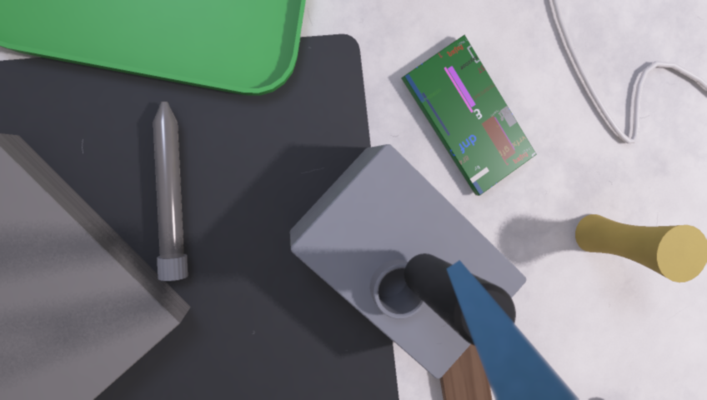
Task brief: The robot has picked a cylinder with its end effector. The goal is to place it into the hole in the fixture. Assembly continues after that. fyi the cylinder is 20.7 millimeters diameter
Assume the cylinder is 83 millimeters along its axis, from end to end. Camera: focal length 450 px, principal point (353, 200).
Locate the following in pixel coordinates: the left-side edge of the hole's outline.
(378, 292)
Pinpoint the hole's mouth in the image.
(401, 291)
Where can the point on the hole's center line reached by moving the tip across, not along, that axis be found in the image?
(402, 293)
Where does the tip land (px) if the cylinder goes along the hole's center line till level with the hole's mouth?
(422, 272)
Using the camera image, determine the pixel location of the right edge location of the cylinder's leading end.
(440, 273)
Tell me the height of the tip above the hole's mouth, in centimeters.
0.2
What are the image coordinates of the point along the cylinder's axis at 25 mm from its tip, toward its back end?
(437, 282)
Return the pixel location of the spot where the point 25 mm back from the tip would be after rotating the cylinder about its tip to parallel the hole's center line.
(440, 286)
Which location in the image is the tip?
(423, 273)
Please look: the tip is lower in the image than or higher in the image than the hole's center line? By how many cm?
1.0 cm higher
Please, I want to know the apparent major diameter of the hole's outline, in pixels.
47
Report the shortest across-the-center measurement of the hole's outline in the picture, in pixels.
44
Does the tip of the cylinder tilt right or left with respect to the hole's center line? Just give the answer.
Right
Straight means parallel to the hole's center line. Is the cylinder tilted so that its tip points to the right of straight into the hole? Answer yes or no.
yes
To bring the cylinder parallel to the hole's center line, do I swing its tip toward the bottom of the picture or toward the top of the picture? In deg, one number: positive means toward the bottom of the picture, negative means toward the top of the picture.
-5
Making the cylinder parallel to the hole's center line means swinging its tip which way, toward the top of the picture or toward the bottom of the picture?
Up
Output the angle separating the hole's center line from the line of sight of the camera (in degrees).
22
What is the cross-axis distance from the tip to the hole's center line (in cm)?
1.4
